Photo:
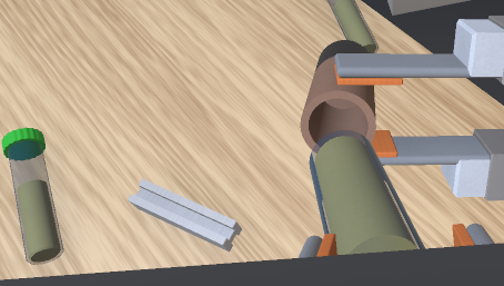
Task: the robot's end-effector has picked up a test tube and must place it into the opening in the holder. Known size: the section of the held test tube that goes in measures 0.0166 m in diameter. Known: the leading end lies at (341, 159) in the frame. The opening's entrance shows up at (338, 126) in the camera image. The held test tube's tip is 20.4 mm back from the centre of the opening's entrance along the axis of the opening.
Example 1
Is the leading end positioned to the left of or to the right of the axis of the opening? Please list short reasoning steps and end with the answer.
Leading end at (341, 159), opening at (338, 126)
Gap along the axis ≈ 20.4 mm
Pushed straight in, it lands at (344, 125)
Its miss has a component of 6.5 px to the right
Scale that way ≈ 3.45 px/mm
Offset = 6.5 / 3.45 = 1.9 mm
Final answer: right
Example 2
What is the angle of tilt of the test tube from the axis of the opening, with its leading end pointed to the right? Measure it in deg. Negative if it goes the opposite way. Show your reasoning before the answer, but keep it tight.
Leading end at (341, 159)
30 mm back along its center line: (366, 227)
If it were straight, that would be at (335, 232)
The difference has a component of 30.9 px to the right
At about 5.12 px/mm, that's 30.9 / 5.12 = 6.0 mm
Its back end leans asin(6.0 / 30) = 12° that way, so its leading end points to the left
Final answer: -12
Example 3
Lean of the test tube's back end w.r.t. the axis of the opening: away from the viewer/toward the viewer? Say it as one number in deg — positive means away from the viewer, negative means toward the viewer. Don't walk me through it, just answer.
-3
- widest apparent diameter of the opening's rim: 60 px
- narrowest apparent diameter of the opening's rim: 54 px
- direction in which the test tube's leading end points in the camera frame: [-0.18, -0.32, 0.93]
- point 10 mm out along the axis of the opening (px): (336, 141)
